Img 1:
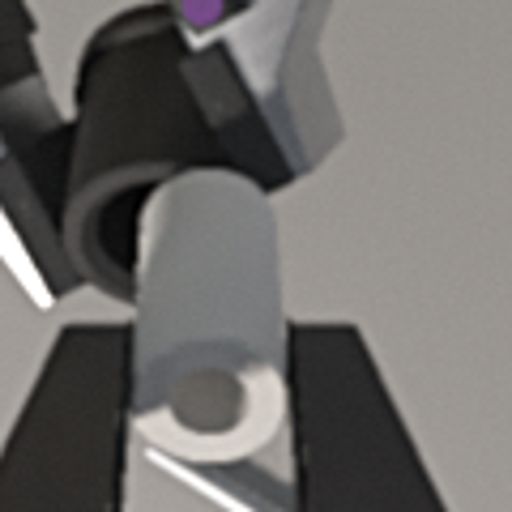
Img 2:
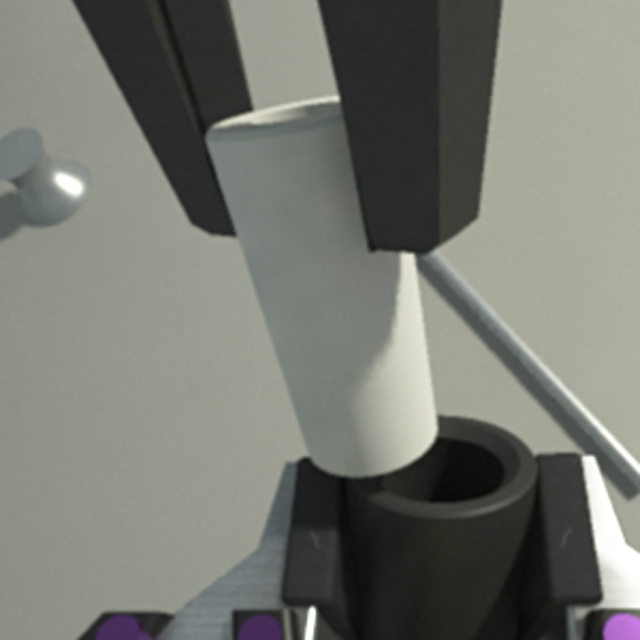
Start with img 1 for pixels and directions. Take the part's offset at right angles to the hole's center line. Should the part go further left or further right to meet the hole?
left
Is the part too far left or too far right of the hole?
right
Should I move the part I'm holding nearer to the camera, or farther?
I should move it farther.
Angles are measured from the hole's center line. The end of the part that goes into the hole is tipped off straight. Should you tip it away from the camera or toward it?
toward
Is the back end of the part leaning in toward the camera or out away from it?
toward
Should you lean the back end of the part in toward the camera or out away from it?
away
